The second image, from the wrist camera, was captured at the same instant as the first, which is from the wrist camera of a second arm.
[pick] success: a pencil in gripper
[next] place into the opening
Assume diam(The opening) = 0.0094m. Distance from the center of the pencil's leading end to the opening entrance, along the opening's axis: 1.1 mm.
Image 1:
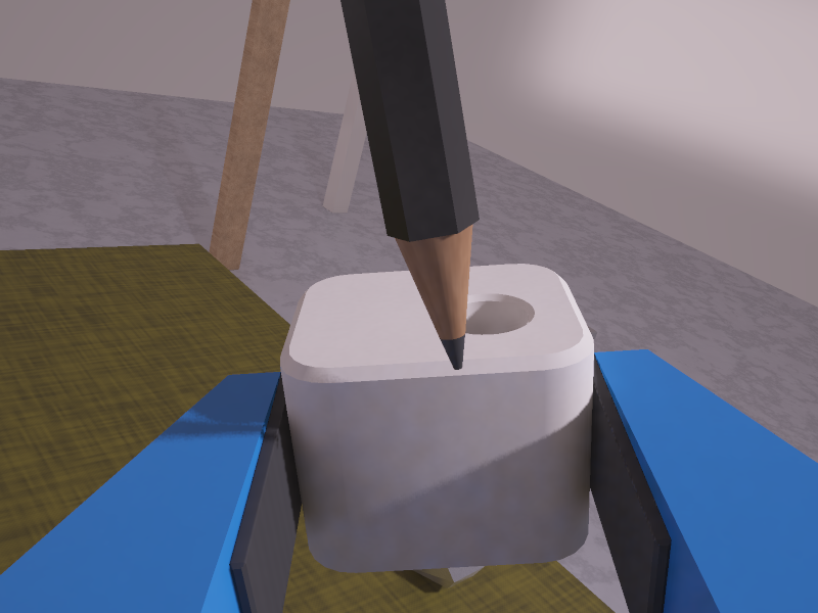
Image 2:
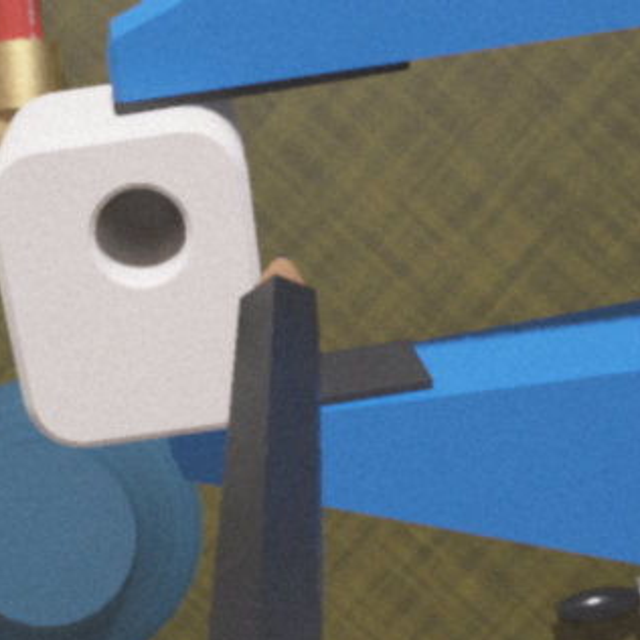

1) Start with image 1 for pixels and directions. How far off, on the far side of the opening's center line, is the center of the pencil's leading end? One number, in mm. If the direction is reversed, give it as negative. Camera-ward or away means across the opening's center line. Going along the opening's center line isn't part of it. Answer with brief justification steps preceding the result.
Image 1: leading end at (458, 367), opening at (486, 313)
Image 2: leading end at (282, 256), opening at (140, 235)
Let g be the gap along the axis, d the offset away from image 1's camera, and s the offset to the right in image 1
s ≈ -3.1 mm
In image 1 it looks -5.1 mm out along the axis: 0.9 g + 0.43 d + 0.01 s = -5.1
In image 2 it looks 14.5 mm across the axis (right is positive): -0.98 d - 0.18 s = 14.5
Solving: g = 1.2 mm, d = -14.2 mm
Answer: -14.2

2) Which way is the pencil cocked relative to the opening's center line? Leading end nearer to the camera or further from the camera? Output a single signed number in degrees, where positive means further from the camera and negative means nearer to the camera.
-5

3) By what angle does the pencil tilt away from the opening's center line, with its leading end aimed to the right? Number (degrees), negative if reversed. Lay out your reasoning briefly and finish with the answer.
Leading end at (458, 367)
30 mm back along its center line: (399, 37)
If it were straight, that would be at (441, 33)
The difference has a component of 43.4 px to the left
At about 12.45 px/mm, that's 43.4 / 12.45 = 3.5 mm
Its tail end leans asin(3.5 / 30) = 7° that way, so its leading end points to the right
Answer: 7
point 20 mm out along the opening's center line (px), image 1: (480, 133)
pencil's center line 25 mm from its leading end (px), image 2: (277, 368)
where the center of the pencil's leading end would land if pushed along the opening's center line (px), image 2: (281, 253)
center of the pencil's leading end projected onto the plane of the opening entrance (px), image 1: (458, 377)

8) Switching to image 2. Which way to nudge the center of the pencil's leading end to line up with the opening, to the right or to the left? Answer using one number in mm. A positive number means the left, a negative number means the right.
14.2

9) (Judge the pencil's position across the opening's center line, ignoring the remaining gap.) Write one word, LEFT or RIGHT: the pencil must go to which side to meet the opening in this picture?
LEFT
